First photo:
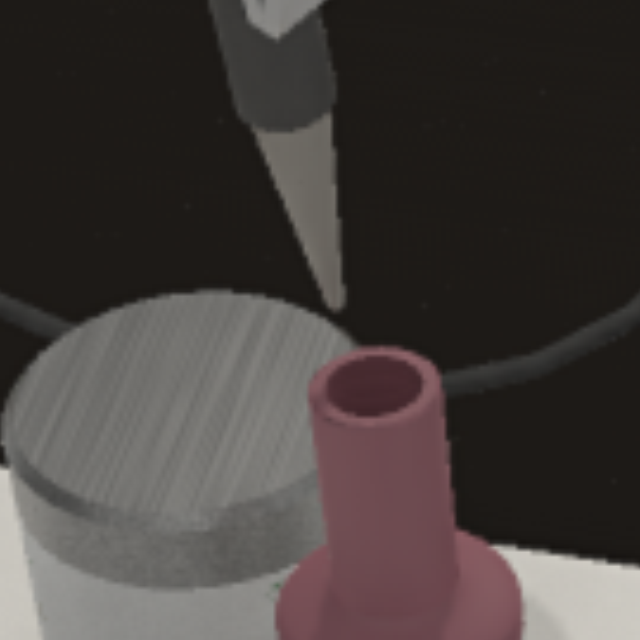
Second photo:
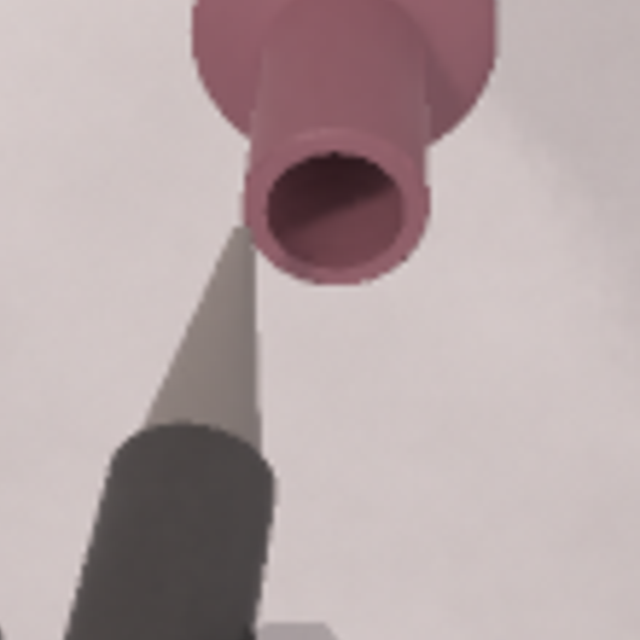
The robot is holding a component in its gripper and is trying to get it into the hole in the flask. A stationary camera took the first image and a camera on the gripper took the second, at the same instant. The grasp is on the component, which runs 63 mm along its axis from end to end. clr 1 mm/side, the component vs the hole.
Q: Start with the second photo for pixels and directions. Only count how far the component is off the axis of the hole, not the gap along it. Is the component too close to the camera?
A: Yes.
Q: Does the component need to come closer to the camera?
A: No.
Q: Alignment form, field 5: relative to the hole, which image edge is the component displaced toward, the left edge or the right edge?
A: Left edge
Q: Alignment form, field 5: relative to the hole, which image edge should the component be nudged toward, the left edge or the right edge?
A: Right edge
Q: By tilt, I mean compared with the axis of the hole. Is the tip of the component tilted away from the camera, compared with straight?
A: No
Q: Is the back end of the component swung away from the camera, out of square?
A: Yes
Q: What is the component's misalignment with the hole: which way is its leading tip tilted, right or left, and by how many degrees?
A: Right, 2 degrees
